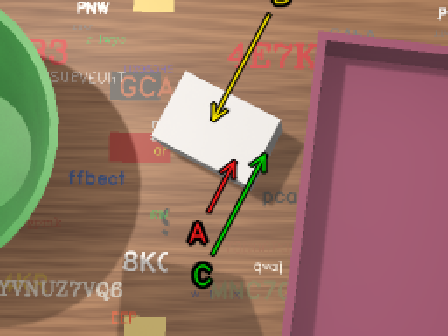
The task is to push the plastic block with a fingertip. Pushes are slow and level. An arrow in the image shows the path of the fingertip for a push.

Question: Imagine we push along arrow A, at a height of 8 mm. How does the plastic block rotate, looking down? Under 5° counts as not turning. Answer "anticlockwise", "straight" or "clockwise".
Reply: anticlockwise

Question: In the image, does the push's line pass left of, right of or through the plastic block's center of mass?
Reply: Right of it

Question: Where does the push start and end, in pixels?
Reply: From (209, 211) to (234, 162)
